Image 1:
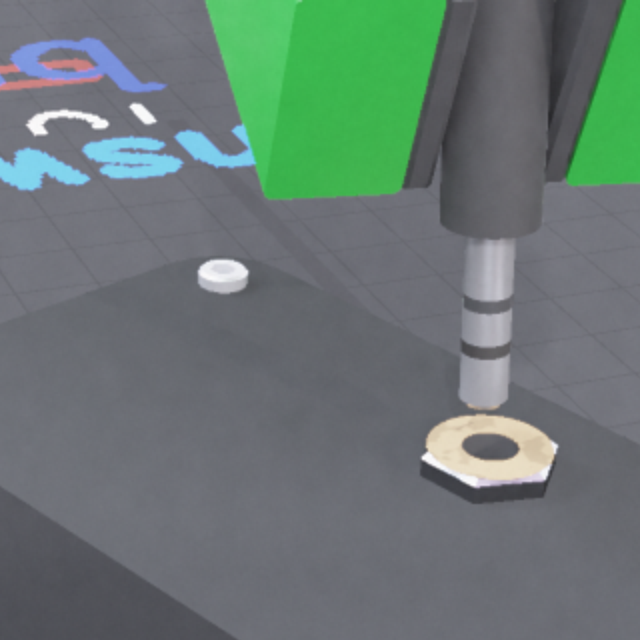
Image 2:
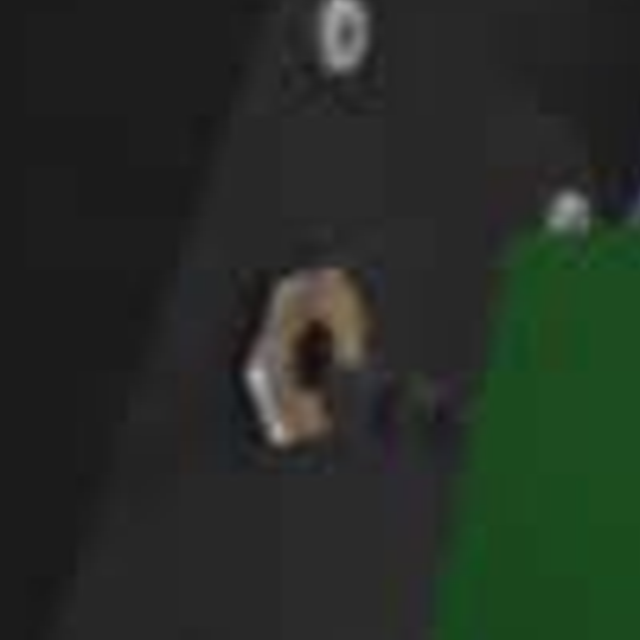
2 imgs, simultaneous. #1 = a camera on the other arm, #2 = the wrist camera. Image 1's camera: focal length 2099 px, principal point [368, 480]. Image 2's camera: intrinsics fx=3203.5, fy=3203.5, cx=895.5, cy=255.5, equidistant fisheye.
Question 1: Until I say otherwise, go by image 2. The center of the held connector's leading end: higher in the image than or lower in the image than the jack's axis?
Lower
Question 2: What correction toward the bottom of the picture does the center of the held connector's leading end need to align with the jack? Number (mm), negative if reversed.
-1.6
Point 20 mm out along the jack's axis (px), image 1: [517, 189]
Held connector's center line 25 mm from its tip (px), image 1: [497, 65]
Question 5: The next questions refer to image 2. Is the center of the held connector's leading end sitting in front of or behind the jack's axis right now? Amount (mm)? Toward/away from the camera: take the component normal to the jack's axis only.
In front, 1.4 mm
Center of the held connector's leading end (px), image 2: [331, 390]
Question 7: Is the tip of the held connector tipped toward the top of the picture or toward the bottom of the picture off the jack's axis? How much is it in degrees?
Up, 4 degrees
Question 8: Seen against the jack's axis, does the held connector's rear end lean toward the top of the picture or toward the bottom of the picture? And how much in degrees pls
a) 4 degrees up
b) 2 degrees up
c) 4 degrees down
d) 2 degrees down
c
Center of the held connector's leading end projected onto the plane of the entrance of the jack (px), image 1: [480, 433]
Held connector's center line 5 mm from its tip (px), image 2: [406, 411]
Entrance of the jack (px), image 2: [313, 356]
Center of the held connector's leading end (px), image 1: [483, 402]
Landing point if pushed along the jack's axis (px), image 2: [293, 382]
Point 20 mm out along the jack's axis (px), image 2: [629, 419]
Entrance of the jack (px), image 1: [490, 447]
